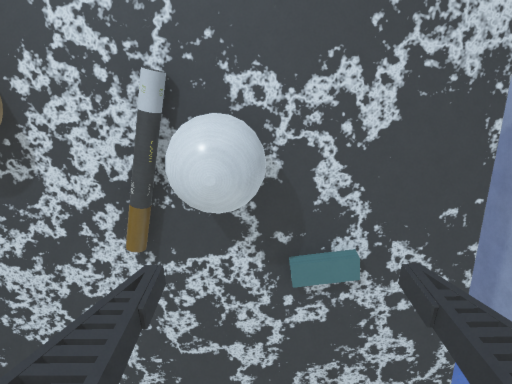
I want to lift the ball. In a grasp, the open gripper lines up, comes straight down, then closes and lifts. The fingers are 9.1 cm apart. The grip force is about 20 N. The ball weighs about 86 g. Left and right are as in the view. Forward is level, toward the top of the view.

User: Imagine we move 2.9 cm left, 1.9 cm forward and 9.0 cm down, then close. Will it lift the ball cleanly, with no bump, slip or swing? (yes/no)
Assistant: yes

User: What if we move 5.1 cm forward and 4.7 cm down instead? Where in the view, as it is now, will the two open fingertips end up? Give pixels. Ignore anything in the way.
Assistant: (180, 121) and (375, 120)

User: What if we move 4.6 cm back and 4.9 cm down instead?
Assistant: (196, 287) and (349, 286)

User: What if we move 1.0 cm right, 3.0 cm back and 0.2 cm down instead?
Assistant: (197, 329) and (409, 328)

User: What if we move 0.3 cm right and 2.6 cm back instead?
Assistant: (179, 325) and (396, 324)

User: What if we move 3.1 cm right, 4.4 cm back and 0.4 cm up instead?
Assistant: (246, 364) and (458, 363)

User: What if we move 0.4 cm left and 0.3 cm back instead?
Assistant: (155, 280) and (387, 279)

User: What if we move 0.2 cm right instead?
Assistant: (169, 274) and (403, 273)
